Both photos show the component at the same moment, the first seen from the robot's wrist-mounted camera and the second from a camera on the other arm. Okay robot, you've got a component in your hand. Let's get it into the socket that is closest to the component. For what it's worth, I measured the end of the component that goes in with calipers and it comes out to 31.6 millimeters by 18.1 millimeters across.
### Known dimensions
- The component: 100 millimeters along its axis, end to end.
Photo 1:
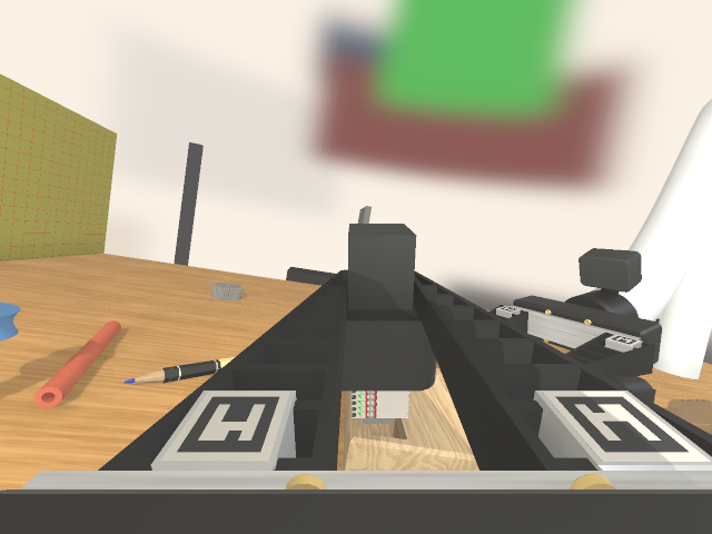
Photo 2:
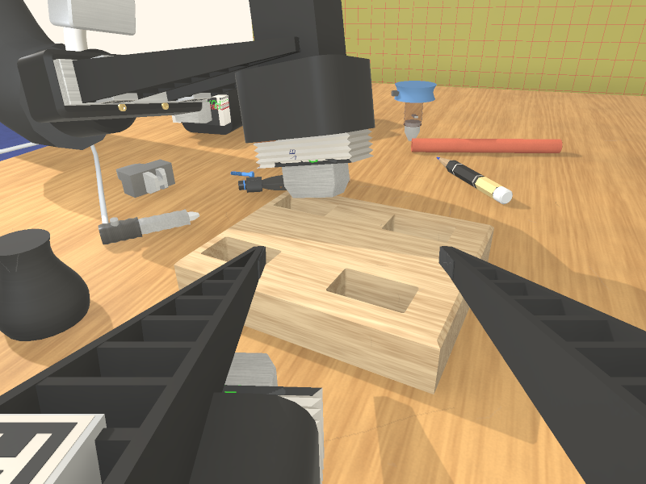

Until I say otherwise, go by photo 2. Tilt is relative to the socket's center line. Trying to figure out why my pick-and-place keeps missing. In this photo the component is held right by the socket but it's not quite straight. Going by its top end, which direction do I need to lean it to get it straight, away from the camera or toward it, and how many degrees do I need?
Toward the camera, 14°
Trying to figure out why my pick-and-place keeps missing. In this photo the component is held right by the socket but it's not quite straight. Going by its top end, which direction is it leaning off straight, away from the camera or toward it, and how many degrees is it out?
Away from the camera, 14°
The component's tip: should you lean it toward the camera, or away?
away
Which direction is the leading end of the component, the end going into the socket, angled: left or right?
right
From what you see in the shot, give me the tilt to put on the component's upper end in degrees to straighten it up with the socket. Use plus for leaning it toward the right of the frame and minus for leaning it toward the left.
5°
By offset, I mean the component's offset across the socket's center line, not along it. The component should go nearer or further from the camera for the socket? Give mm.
Nearer, 3 mm.
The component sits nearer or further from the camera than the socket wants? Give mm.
Further, 3 mm.
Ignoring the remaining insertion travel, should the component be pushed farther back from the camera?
No.
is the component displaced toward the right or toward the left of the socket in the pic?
toward the right
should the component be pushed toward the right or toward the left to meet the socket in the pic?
toward the left
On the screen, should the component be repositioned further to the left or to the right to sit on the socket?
It should be repositioned further to the left.
